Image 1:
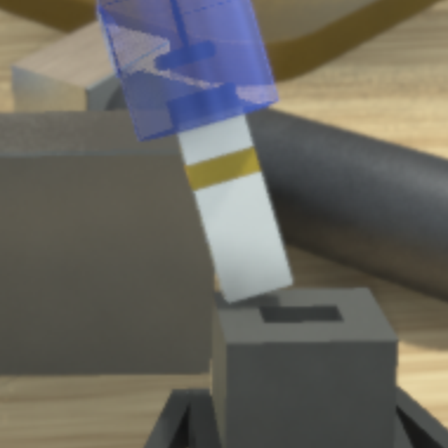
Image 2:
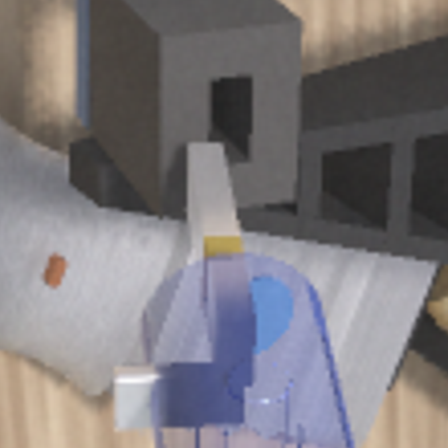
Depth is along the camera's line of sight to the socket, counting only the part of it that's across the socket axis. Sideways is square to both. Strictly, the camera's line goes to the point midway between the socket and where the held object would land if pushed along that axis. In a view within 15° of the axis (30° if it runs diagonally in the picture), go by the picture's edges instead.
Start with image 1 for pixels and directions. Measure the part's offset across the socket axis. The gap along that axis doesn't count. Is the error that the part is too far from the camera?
Yes
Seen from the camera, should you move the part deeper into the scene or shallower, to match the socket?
Shallower
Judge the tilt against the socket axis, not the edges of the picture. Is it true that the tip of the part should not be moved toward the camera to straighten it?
Yes
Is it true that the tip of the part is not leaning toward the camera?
No
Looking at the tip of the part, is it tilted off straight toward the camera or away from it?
Toward
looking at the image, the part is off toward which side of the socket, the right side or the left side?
the left side
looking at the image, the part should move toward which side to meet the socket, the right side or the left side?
the right side
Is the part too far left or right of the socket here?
left
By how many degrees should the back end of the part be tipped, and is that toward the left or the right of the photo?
17°, toward the right.
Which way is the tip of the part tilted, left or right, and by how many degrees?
Right, 17 degrees
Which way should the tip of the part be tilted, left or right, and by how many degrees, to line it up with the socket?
Left, 17 degrees
